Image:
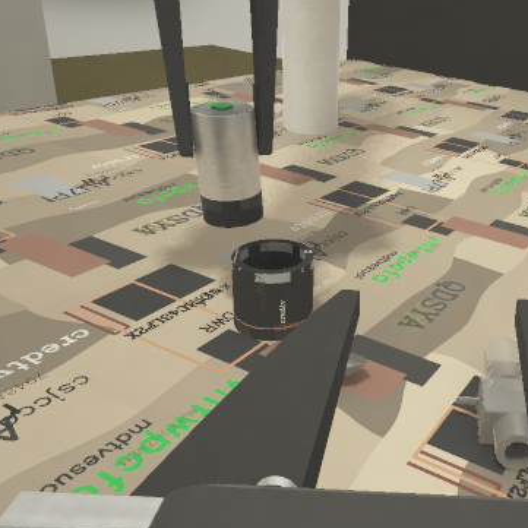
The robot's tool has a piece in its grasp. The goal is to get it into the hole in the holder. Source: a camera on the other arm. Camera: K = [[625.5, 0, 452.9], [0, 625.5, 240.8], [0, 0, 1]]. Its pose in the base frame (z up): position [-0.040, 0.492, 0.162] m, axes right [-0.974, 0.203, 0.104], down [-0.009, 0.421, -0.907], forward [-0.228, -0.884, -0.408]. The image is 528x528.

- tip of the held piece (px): [234, 216]
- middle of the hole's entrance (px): [273, 255]
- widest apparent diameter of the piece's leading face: 60 px
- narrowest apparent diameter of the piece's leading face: 22 px
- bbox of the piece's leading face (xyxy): [203, 205, 263, 228]
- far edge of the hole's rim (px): [272, 242]
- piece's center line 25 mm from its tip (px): [228, 164]
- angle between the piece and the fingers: 10 degrees
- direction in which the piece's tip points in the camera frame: [-0.05, 0.90, 0.43]
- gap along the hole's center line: 11.7 mm
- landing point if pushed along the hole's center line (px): [235, 239]
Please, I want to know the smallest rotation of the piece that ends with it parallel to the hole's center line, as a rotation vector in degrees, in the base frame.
[1, -3, 0]
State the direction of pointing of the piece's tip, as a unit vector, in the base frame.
[-0.06, -0.02, -1.00]
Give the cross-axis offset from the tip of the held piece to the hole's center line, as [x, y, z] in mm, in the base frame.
[-17.8, 16.3, 0.0]
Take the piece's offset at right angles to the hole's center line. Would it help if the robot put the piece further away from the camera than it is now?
No
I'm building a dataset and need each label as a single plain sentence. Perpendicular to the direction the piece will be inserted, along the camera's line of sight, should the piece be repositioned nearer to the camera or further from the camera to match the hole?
It should be repositioned nearer to the camera.
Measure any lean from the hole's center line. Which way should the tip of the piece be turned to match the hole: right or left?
Left
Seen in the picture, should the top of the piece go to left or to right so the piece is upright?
right
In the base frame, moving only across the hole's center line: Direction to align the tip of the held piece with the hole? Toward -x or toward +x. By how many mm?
17.8 mm -x
